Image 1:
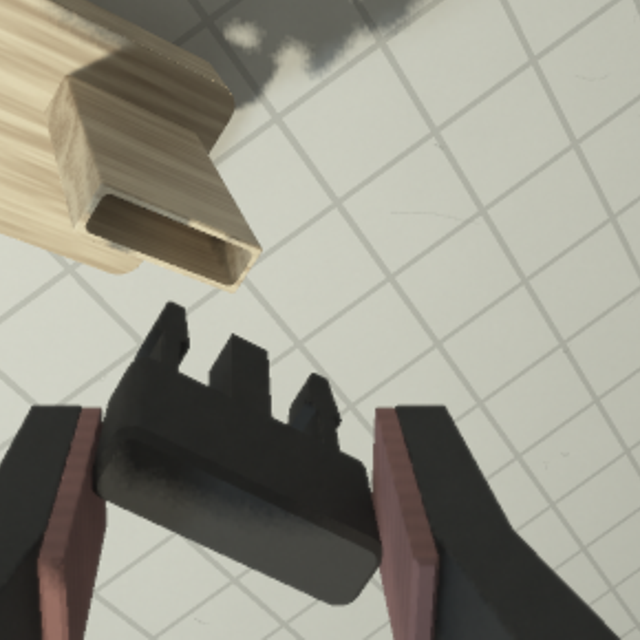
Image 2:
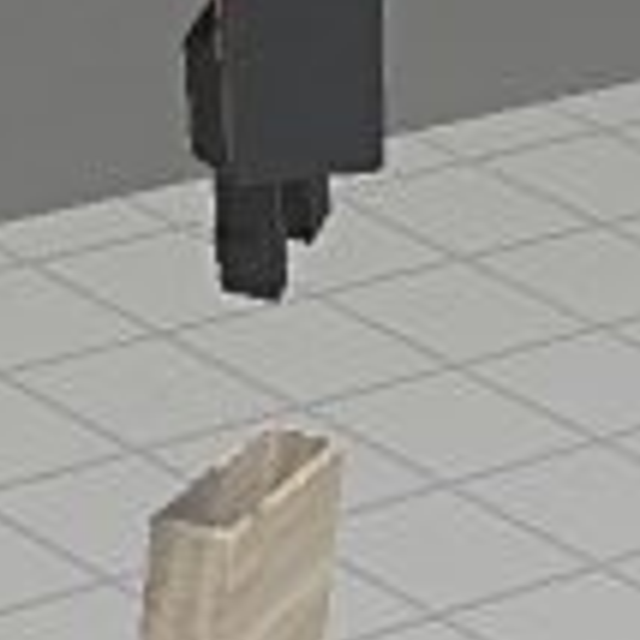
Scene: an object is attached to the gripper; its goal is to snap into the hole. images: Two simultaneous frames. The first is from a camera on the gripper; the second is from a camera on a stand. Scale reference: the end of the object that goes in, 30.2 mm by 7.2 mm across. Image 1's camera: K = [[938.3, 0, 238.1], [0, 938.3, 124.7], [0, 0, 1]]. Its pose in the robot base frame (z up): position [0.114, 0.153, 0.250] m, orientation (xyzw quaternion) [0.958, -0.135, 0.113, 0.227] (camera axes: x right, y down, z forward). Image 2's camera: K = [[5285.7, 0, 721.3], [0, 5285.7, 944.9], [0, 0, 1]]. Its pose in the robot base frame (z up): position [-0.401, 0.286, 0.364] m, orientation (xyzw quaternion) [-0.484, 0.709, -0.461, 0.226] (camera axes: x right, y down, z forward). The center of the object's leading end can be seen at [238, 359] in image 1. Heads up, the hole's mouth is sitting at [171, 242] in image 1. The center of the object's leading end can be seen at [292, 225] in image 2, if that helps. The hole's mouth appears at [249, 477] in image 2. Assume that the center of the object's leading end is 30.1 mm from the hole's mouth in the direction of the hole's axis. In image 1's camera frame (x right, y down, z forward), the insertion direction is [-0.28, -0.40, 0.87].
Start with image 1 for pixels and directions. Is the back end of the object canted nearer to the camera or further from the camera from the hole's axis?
Nearer
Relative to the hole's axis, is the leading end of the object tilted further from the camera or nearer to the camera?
Further
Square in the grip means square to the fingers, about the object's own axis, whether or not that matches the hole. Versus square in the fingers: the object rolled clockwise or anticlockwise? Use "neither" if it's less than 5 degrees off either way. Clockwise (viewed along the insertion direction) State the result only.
Clockwise
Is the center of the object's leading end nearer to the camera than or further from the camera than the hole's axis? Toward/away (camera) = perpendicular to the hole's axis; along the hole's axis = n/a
Further
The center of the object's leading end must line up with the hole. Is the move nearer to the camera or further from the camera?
Nearer
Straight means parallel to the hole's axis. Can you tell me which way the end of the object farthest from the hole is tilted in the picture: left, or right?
Left
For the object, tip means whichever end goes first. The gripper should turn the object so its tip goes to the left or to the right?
So the tip goes to the left.
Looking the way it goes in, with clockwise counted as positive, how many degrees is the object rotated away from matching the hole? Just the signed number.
-2.1
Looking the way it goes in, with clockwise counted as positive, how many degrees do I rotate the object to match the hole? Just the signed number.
+2.1
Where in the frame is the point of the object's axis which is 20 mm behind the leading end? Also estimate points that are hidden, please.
[238, 437]
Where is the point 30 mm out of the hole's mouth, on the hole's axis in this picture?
[215, 347]
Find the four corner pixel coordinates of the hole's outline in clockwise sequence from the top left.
[105, 191], [255, 252], [232, 288], [81, 230]
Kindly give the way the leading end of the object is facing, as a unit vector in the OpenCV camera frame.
[0.00, -0.26, 0.97]
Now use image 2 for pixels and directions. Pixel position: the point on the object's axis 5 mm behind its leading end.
[290, 191]
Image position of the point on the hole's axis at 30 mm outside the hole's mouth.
[271, 237]
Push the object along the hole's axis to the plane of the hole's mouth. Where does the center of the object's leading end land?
[270, 466]
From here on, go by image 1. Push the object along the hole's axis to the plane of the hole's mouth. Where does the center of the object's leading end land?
[191, 253]
